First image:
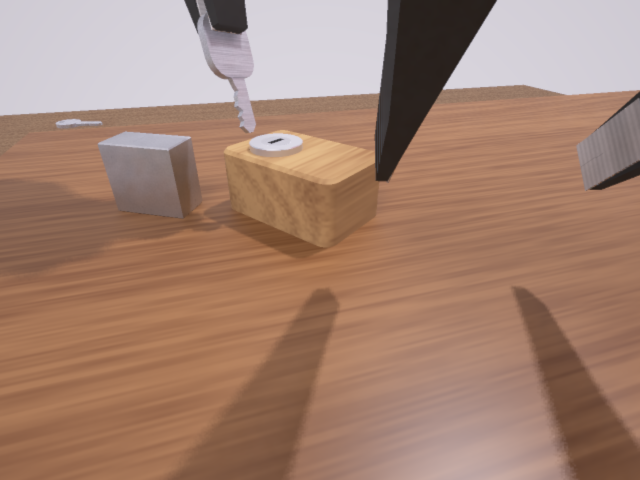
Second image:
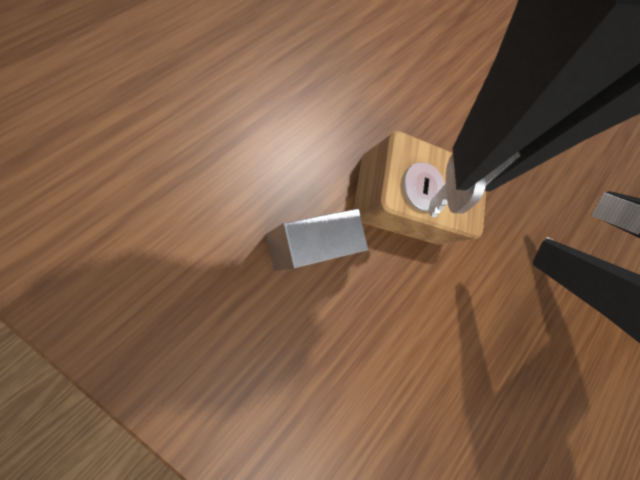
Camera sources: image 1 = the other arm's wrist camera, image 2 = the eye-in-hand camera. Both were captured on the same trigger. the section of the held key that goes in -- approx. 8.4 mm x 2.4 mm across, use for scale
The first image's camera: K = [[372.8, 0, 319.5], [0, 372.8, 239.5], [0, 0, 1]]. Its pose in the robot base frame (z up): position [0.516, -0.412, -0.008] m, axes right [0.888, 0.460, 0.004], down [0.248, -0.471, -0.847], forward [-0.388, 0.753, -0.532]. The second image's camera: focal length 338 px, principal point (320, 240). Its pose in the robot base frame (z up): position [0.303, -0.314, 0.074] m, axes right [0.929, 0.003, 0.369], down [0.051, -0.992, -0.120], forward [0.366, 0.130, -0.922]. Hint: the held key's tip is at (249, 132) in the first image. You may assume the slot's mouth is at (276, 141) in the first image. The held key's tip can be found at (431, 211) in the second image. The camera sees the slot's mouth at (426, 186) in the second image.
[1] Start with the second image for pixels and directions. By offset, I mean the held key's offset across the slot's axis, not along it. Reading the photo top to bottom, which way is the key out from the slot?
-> Toward the bottom
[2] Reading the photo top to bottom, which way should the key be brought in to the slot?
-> Toward the top
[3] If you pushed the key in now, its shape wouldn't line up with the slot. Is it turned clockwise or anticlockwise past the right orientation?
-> It's turned anticlockwise past it.
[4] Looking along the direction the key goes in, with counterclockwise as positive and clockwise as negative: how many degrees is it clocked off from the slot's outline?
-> 7°
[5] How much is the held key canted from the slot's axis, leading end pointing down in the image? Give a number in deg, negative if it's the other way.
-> 16
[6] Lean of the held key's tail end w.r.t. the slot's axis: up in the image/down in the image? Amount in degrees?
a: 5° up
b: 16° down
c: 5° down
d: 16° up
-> d
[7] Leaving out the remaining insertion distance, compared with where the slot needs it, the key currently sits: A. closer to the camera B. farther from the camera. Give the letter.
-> A
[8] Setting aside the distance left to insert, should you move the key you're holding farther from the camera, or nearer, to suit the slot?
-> Farther
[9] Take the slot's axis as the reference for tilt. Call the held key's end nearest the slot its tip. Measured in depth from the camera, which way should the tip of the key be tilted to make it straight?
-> Toward the camera
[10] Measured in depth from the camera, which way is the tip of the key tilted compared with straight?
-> Away from the camera
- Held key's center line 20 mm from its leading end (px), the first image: (237, 85)
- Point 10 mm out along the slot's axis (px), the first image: (274, 119)
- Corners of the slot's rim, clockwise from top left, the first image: (266, 142), (280, 138), (284, 139), (271, 144)
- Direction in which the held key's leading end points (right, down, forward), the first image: [0.21, 0.95, 0.24]
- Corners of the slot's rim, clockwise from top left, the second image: (424, 176), (429, 178), (427, 195), (422, 193)
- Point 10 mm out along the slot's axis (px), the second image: (439, 180)
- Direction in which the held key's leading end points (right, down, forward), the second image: [-0.04, 0.29, 0.96]
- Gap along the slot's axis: 7 mm
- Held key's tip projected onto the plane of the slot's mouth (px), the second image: (421, 214)
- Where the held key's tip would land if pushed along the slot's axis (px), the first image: (251, 148)
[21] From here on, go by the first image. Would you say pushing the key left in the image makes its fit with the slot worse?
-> Yes
